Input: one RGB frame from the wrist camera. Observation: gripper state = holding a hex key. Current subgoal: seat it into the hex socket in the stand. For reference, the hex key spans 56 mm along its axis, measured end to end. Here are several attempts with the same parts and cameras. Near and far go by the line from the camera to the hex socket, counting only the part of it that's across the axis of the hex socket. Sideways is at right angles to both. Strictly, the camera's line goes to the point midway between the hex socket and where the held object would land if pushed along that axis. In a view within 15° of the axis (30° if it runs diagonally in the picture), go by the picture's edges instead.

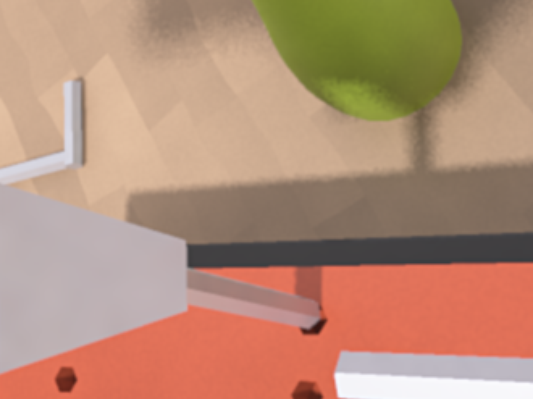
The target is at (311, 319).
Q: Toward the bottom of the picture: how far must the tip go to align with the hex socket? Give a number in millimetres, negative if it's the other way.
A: +1
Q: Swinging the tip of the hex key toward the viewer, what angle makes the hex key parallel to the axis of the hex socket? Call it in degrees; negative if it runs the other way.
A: -1
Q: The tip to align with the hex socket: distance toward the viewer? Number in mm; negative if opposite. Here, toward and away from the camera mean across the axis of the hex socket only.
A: +1
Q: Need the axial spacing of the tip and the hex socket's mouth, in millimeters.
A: 0 mm

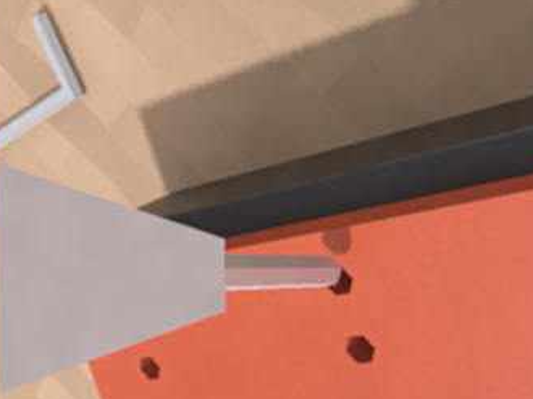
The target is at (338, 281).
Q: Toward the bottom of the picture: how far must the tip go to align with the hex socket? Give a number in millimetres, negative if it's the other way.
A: +2
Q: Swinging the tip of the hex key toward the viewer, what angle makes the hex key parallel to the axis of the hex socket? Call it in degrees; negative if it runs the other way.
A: +16
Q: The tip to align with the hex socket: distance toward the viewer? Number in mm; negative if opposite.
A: -3
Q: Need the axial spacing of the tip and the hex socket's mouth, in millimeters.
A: 4 mm

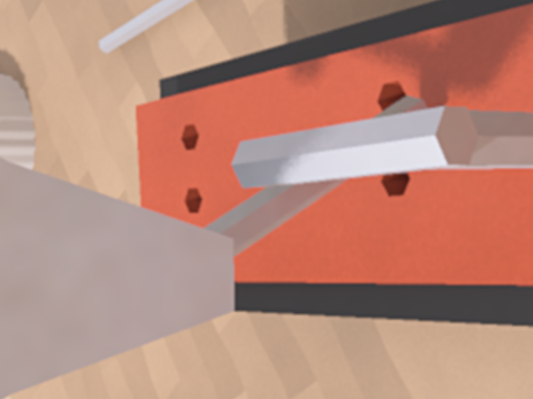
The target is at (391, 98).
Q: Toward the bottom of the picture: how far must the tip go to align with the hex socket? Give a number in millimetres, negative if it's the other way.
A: -1
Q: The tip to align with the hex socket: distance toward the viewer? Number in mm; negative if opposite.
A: -7
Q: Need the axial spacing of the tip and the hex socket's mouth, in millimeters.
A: 3 mm

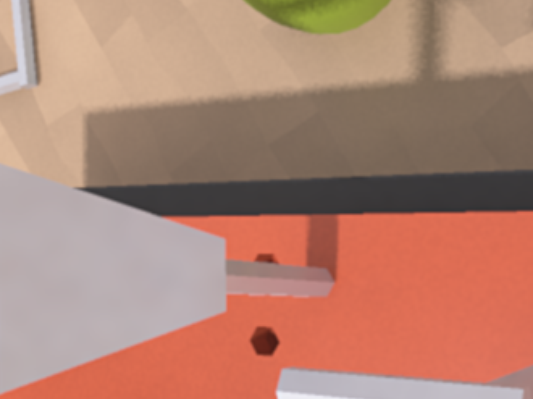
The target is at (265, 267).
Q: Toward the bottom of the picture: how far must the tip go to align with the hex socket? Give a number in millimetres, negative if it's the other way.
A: -2
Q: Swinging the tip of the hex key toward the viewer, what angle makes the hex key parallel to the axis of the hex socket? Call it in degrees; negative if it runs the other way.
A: 0
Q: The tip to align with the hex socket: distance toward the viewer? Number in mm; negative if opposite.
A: -9
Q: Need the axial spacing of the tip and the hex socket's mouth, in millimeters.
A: 0 mm

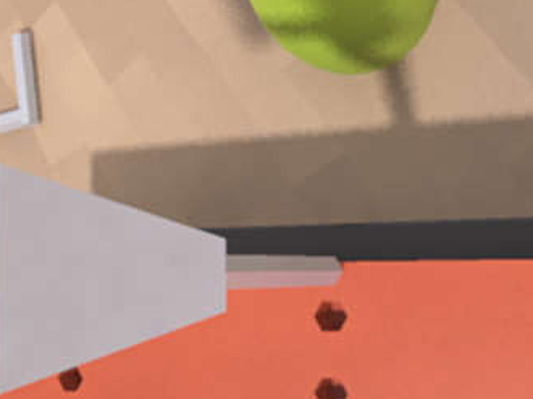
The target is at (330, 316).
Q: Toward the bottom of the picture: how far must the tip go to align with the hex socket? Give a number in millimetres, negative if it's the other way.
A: +7
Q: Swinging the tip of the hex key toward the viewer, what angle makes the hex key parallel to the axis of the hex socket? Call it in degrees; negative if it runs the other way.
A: -6
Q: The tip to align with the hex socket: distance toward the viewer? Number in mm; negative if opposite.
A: 0
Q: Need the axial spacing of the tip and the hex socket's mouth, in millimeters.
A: 0 mm

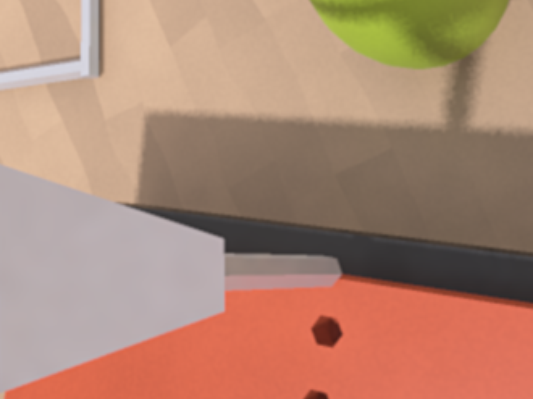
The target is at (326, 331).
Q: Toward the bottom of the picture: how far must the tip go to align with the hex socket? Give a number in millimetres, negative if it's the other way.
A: +9
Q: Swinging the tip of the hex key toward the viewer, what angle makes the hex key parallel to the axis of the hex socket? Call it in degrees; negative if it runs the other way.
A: 0
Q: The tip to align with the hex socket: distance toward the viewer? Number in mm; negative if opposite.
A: -1
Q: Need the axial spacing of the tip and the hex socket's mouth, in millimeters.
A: 1 mm
